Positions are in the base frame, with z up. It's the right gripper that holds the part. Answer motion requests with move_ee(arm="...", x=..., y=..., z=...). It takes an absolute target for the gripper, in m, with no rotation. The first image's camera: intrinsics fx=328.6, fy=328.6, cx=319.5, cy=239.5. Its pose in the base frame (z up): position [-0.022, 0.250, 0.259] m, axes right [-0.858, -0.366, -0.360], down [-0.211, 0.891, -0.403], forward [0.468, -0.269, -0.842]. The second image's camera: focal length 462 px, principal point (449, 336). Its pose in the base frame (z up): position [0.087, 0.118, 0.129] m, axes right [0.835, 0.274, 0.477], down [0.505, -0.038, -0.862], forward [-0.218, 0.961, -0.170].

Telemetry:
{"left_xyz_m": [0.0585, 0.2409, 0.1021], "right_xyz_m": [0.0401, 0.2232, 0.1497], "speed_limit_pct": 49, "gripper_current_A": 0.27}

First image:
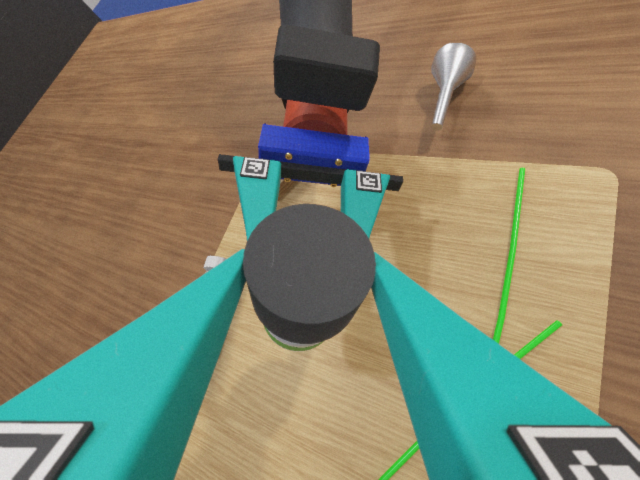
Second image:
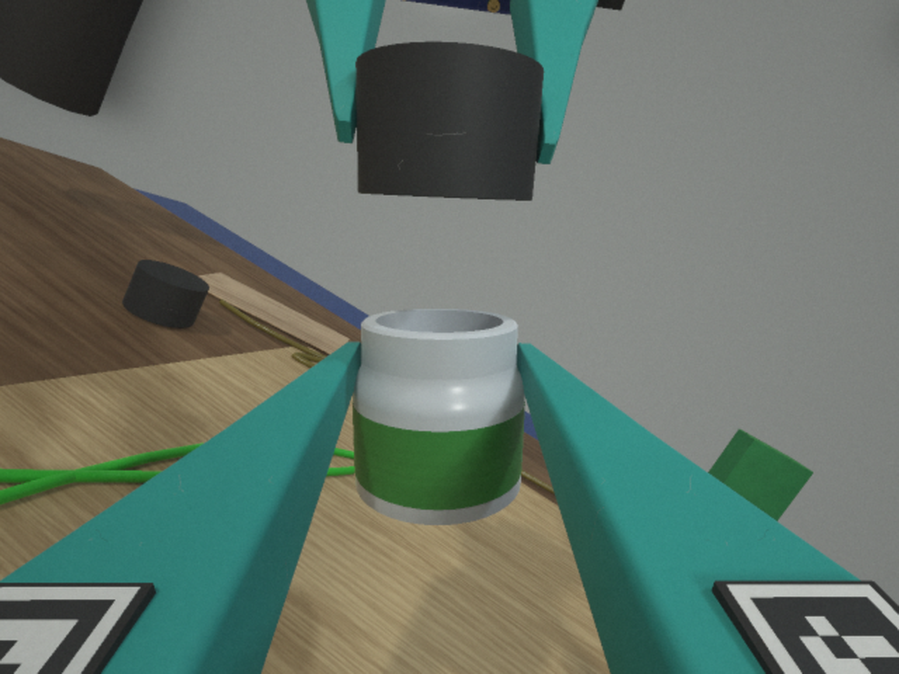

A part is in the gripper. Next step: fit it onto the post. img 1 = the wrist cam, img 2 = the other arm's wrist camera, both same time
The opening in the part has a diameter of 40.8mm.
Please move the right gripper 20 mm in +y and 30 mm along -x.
move_ee(arm="right", x=0.0101, y=0.2432, z=0.1497)
